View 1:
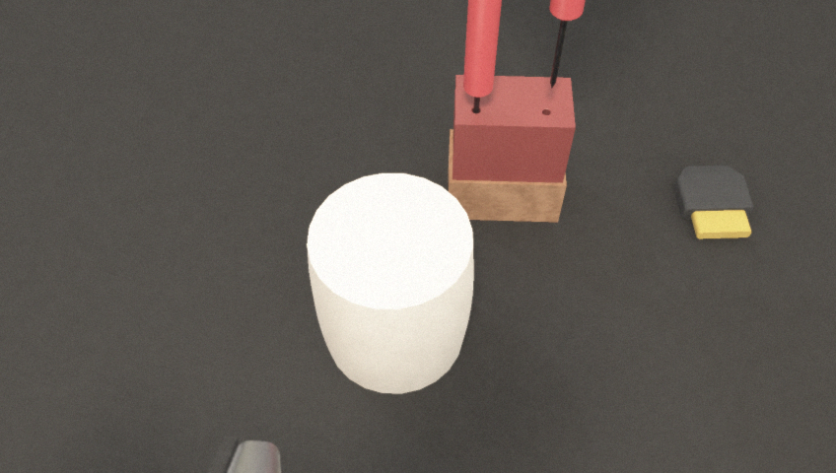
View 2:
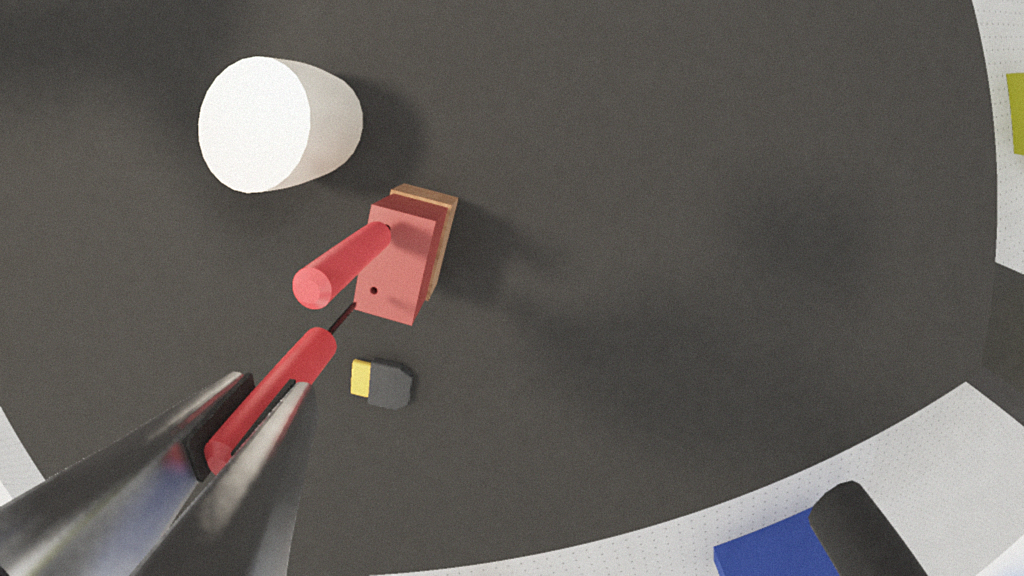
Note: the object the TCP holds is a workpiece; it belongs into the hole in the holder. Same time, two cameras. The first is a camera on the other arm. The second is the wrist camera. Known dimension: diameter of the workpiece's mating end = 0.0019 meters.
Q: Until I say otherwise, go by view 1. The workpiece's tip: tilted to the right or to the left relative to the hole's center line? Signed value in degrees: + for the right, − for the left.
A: 0

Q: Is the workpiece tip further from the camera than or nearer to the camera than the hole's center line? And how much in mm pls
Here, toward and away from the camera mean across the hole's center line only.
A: 2.2 mm nearer

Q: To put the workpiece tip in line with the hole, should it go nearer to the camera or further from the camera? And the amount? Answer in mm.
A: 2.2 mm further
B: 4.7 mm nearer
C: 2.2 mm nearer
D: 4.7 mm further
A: A

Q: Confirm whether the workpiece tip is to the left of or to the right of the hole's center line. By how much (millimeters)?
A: 0.3 mm right

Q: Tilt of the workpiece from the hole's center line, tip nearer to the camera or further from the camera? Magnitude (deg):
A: 0 degrees
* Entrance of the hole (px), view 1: (546, 111)
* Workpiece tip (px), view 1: (551, 88)
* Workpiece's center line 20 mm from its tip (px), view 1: (560, 39)
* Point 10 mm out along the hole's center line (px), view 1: (550, 90)
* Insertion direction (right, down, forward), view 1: [0.00, 0.56, 0.83]
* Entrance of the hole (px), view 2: (373, 290)
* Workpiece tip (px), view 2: (356, 302)
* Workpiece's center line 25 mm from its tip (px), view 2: (328, 333)
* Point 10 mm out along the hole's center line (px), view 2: (365, 300)
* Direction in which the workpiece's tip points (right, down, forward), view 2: [0.01, -0.33, 0.94]
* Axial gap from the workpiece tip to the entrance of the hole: 13.0 mm
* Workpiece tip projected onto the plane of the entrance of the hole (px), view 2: (367, 289)
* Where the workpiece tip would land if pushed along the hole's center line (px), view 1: (546, 116)

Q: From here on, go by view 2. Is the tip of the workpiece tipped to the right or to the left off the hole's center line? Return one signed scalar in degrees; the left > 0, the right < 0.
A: 0
